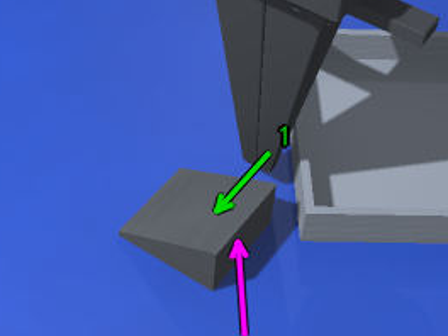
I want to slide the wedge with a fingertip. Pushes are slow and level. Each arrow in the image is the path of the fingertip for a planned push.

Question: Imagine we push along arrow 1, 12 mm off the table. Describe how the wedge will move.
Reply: It slides along with almost no turn.
